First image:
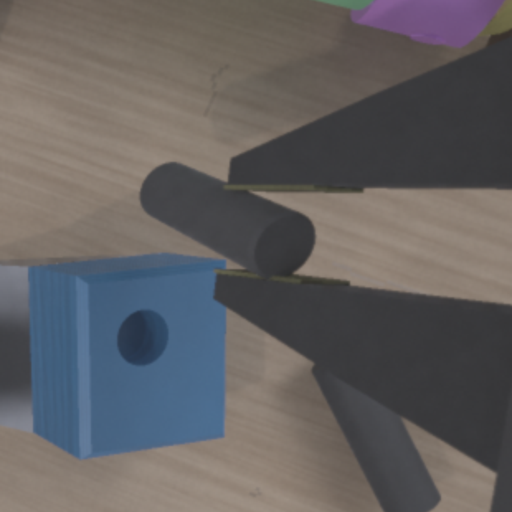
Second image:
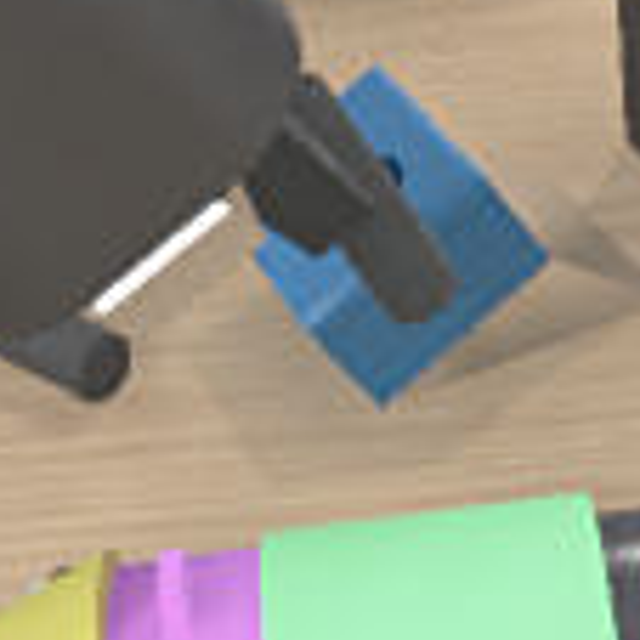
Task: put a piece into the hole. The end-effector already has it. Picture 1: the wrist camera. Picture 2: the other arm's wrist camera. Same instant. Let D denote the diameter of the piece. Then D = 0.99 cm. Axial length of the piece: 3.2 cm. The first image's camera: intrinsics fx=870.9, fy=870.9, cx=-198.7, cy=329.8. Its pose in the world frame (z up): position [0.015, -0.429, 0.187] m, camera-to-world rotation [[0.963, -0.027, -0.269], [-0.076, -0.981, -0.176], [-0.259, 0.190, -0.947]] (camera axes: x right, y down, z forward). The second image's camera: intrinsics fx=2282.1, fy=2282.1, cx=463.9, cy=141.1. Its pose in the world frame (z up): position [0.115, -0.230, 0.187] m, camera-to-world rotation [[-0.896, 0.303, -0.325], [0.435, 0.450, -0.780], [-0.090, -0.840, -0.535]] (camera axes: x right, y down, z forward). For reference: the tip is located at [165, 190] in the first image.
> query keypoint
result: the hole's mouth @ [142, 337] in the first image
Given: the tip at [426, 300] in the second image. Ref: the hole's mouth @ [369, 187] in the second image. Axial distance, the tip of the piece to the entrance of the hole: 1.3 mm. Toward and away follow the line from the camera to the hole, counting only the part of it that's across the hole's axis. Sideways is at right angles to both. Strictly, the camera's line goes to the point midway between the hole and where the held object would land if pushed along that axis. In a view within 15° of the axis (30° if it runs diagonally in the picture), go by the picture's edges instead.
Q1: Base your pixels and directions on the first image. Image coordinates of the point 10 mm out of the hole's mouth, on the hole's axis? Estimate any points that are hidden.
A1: [178, 347]
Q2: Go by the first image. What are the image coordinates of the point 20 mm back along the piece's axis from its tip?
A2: [233, 222]
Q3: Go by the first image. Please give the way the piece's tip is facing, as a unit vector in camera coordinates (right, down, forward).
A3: [-0.13, -0.39, 0.91]
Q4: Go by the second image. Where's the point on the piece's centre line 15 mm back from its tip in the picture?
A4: [361, 207]
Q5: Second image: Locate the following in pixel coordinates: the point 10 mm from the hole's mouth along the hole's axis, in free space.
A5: [329, 139]
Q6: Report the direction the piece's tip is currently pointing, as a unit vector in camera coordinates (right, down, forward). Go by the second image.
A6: [0.51, 0.76, 0.42]
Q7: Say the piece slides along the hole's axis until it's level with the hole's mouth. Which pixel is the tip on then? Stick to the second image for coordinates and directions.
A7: [432, 306]
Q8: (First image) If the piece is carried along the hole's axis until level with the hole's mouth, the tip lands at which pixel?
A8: [161, 190]
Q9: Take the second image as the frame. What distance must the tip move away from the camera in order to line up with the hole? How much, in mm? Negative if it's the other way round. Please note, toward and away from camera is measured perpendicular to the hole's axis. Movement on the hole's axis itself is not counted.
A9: +26
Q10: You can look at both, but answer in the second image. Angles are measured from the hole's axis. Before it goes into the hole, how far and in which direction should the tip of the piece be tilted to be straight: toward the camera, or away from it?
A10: 14° away from the camera
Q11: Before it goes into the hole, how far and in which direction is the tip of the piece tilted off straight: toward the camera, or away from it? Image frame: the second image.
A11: 14° toward the camera
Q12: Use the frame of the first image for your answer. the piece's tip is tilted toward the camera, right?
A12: no
